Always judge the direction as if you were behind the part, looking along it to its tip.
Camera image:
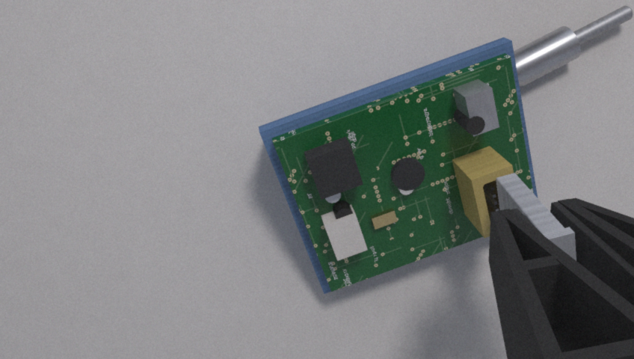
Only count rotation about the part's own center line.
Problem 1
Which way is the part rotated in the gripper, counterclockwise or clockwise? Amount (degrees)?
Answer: Counterclockwise, 9.0°
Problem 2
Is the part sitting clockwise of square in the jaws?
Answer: No
